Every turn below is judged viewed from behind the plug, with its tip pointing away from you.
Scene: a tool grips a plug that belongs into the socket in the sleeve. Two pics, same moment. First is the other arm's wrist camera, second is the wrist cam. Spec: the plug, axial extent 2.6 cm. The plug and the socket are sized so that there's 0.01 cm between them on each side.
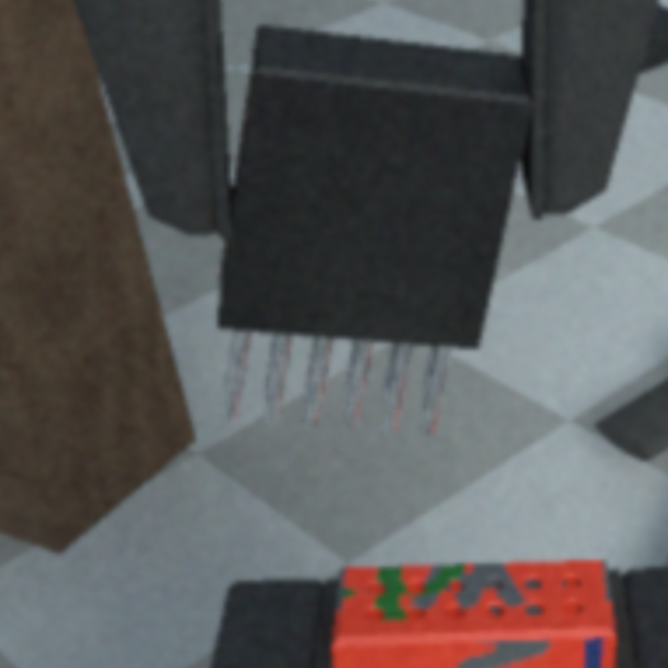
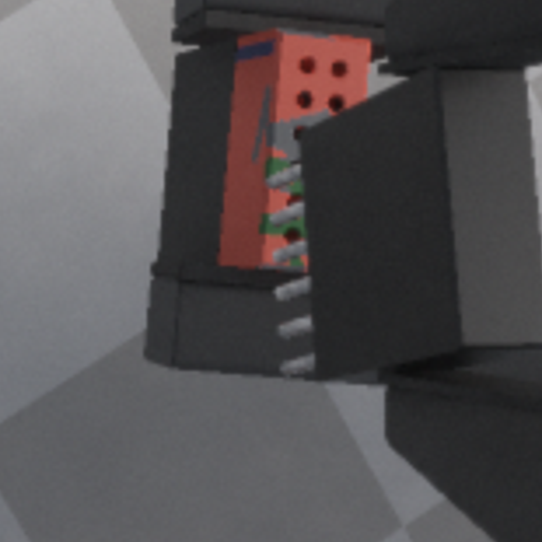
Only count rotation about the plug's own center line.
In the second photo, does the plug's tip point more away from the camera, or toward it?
Away
